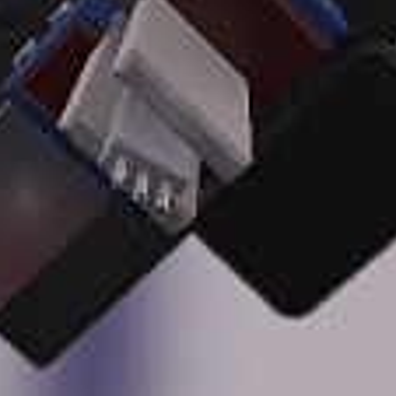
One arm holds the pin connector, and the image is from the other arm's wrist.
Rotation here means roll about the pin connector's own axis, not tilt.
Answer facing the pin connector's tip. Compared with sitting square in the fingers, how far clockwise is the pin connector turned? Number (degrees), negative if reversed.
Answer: -12.9
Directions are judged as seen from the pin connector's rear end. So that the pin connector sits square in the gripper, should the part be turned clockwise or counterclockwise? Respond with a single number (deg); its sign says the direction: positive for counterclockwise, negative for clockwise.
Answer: +12.9
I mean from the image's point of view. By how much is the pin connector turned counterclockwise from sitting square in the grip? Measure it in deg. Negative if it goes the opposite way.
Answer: +12.9
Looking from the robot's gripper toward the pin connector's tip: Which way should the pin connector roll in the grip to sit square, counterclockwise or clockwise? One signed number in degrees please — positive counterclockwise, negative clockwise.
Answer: +12.9
